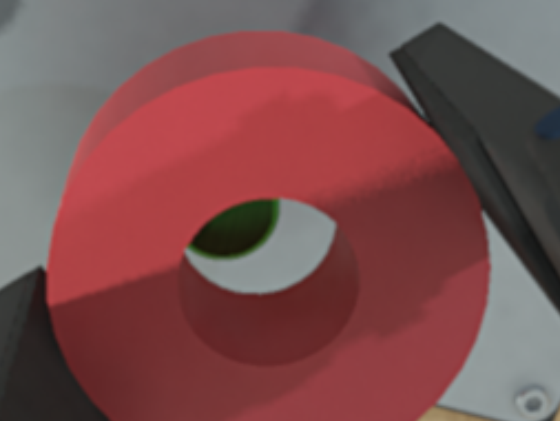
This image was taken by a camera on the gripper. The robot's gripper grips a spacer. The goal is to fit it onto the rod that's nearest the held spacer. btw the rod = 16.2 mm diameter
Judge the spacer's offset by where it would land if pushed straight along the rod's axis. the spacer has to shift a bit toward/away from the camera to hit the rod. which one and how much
away, 1 mm
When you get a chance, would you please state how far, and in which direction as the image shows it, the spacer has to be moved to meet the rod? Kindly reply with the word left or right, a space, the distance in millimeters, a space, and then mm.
left 4 mm
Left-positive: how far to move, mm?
4 mm
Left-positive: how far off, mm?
-4 mm
